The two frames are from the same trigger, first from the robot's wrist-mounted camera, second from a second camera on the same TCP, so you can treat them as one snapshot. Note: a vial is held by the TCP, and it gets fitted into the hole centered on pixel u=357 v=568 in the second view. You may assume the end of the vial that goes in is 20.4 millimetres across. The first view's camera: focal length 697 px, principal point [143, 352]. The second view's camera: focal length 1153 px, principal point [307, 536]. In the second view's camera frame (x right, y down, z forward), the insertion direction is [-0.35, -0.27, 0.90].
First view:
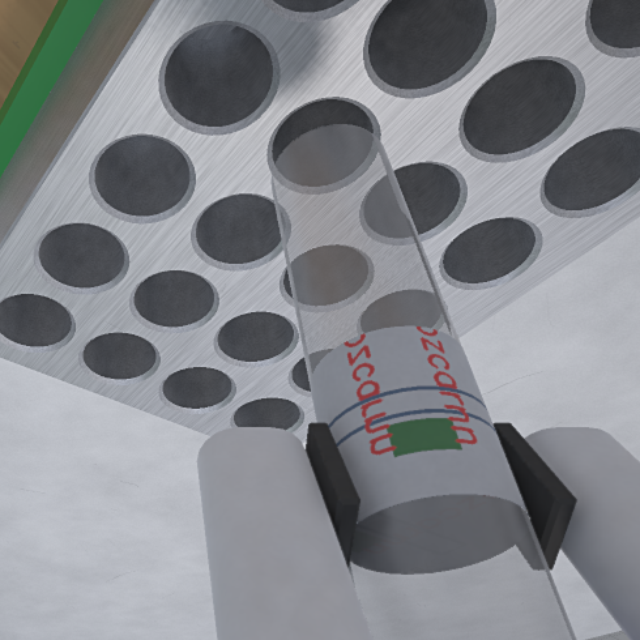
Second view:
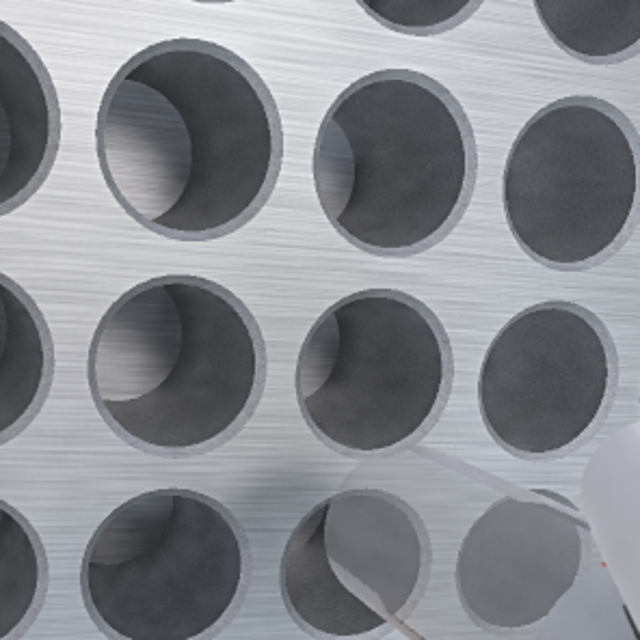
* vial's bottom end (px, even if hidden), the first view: [327, 171]
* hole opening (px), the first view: [218, 81]
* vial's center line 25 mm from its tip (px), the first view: [354, 266]
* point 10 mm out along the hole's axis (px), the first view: [222, 107]
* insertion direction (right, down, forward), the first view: [0.00, -0.76, 0.65]
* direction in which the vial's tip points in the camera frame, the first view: [0.00, -0.76, 0.65]
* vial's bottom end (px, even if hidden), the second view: [399, 524]
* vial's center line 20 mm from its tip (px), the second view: [478, 572]
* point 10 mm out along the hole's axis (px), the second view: [384, 589]
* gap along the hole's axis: 30 mm
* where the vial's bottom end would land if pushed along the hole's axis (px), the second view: [312, 471]
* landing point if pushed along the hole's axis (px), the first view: [302, 85]

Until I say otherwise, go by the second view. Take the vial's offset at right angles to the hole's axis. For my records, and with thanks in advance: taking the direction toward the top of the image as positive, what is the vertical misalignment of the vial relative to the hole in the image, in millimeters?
+16 mm

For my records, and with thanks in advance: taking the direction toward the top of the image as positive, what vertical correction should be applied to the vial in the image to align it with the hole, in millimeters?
-16 mm

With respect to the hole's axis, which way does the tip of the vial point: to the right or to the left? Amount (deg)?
0°
